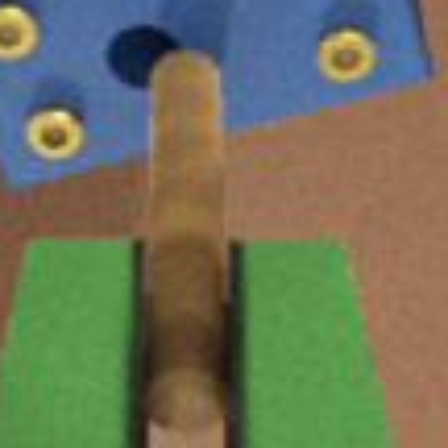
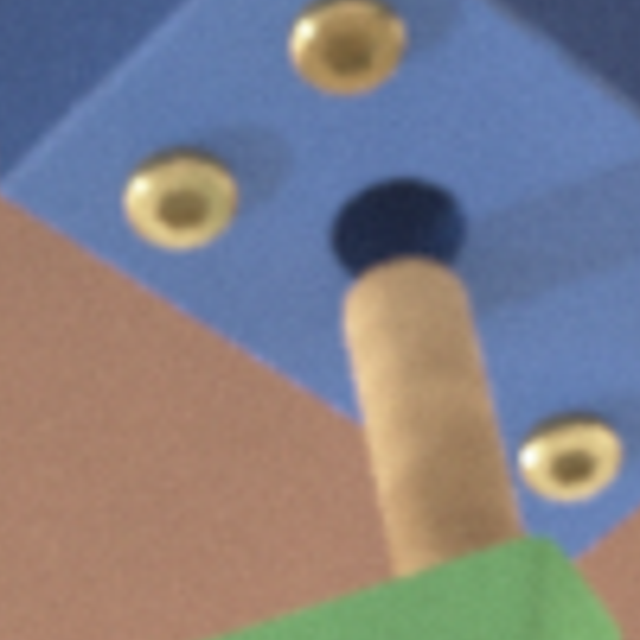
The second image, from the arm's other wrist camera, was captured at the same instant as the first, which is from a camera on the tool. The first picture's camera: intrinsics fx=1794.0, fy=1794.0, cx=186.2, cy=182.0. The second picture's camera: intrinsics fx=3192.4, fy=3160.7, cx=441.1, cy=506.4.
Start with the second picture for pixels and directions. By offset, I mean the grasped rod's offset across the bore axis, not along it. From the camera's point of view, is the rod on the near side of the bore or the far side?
The far side.
